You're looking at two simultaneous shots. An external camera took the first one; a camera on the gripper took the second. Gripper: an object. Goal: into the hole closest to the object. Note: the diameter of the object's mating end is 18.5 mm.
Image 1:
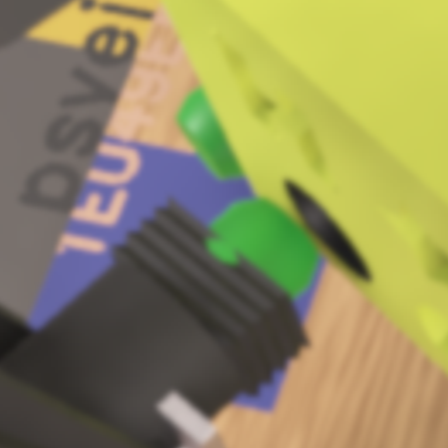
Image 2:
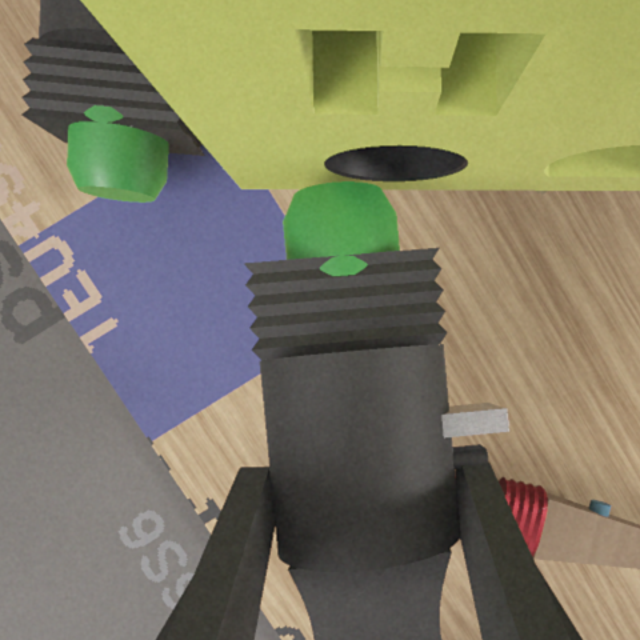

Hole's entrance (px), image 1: (327, 231)
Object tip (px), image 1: (289, 229)
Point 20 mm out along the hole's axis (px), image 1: (237, 305)
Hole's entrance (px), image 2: (396, 165)
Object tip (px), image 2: (337, 193)
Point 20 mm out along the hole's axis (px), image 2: (397, 296)
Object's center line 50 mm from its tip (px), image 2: (365, 498)
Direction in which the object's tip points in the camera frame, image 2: [-0.09, -1.00, -0.02]
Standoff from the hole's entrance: 3 mm
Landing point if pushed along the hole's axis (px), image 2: (337, 175)
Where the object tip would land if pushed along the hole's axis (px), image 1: (302, 219)
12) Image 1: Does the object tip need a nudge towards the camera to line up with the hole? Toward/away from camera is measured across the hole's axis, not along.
Yes
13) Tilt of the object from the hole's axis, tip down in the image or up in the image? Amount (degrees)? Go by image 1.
Up, 2 degrees
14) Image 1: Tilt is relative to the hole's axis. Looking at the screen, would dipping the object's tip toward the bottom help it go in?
Yes
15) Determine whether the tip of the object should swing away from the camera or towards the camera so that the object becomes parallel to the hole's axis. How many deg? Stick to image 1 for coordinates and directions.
Towards, 4 degrees
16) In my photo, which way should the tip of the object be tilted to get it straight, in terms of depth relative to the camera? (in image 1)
Toward the camera
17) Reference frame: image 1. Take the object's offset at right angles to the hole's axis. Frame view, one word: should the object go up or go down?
down
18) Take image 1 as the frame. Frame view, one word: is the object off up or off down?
up
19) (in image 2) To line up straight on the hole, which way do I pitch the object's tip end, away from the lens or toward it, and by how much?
Toward the lens, 2°
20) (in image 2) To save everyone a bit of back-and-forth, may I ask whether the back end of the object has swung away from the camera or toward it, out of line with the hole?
Toward
